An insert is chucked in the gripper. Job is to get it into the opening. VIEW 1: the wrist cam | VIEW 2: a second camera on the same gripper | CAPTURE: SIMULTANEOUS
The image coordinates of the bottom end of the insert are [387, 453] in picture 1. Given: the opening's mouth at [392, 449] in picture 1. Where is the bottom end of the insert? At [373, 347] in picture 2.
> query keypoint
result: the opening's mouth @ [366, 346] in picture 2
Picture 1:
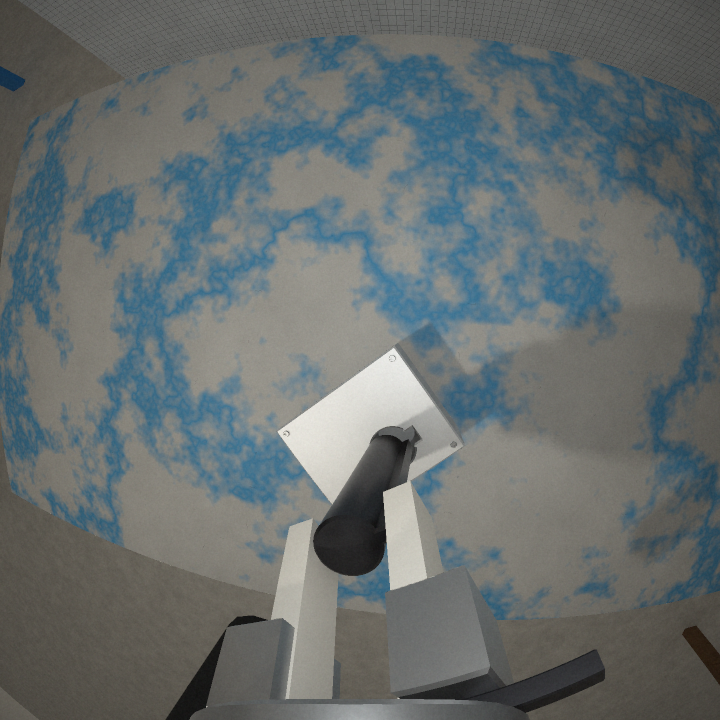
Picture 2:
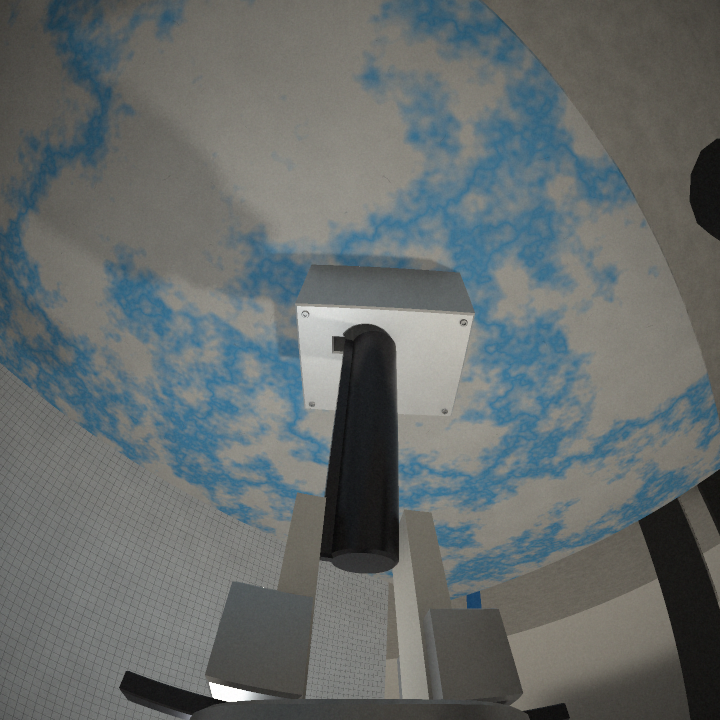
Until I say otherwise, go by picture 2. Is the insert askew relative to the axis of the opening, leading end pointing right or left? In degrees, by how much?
1° left
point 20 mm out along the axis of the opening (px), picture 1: [390, 459]
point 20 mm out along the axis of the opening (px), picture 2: [364, 369]

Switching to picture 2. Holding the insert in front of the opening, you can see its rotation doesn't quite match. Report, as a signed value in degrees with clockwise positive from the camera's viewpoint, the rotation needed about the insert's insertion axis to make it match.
-10 degrees

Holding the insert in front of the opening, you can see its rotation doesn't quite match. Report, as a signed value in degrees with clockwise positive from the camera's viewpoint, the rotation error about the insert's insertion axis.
+10 degrees
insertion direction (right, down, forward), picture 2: [0.06, -0.60, 0.79]

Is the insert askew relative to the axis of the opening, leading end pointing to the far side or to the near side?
near side

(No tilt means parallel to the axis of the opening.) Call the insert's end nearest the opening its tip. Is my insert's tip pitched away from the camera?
No.
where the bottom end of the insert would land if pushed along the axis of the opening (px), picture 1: [387, 452]
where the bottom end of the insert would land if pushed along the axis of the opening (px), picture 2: [373, 346]
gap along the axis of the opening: 1 mm
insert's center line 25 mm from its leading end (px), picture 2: [372, 379]
